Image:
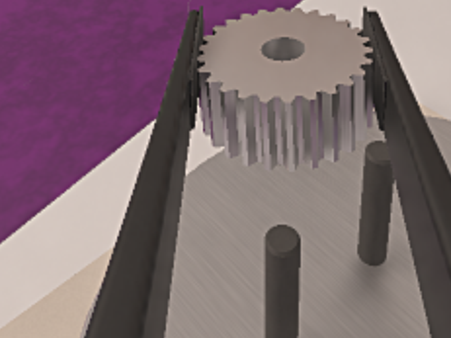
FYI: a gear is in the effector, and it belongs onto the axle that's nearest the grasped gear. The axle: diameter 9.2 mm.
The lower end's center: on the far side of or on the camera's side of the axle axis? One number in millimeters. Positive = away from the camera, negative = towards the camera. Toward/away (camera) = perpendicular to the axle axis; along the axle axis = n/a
-4

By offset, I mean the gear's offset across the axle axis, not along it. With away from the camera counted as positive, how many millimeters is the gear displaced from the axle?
-4 mm

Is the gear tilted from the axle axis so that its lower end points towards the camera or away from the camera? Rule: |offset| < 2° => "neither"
towards

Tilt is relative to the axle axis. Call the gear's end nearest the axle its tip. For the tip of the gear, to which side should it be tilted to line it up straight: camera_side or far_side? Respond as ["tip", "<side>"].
["tip", "far_side"]

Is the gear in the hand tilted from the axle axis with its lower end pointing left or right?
right

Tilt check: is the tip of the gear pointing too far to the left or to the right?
right
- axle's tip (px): [282, 238]
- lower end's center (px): [286, 110]
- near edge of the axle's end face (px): [282, 251]
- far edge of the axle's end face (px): [282, 225]
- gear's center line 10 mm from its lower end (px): [284, 70]
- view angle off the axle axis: 39°

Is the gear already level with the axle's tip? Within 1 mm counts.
no
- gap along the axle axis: 44 mm
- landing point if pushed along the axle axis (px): [284, 251]
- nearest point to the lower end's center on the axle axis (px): [284, 98]
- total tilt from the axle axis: 7°
